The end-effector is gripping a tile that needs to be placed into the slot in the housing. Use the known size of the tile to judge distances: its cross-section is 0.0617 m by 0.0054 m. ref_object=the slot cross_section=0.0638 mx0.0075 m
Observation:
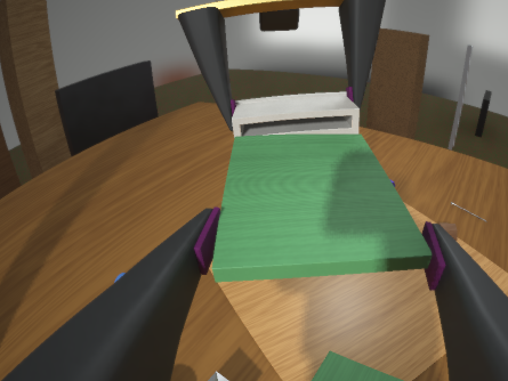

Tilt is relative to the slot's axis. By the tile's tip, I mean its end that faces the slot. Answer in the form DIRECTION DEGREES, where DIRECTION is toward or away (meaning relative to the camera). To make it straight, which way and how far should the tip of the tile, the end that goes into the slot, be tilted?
away 3.8

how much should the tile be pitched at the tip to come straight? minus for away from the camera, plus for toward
-3.8°
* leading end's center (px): (298, 138)

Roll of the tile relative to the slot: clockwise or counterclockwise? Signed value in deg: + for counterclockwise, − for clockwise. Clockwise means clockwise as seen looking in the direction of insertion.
-4.1

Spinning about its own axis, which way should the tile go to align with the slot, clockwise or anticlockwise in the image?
It should go anticlockwise.
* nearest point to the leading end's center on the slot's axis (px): (301, 142)
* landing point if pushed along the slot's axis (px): (294, 122)
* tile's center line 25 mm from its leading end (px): (303, 161)
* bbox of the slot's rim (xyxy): [240, 116, 352, 137]
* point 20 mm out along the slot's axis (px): (299, 136)
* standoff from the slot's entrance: 29 mm
